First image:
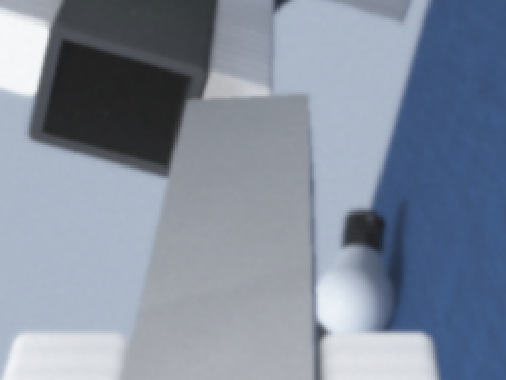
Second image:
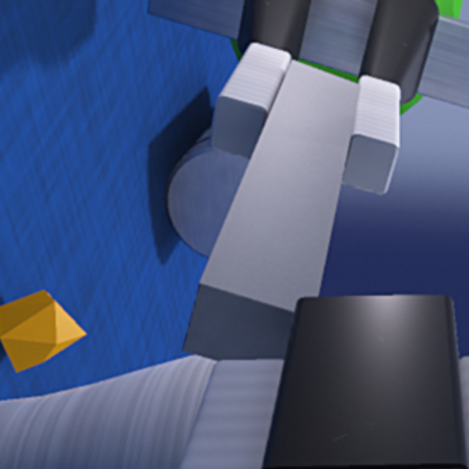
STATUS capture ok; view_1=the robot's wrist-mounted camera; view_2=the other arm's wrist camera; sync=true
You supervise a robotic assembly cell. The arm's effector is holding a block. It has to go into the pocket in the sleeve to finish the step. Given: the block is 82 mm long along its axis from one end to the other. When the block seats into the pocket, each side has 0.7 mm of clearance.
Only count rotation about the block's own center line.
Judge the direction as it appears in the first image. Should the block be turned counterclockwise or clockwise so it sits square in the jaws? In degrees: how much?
clockwise, 3.9 degrees

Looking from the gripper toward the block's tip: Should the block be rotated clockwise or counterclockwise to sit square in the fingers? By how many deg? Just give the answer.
clockwise, 3.9 degrees

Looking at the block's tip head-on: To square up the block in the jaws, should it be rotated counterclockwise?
yes

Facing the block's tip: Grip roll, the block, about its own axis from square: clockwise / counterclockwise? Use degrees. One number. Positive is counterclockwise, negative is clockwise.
-3.9
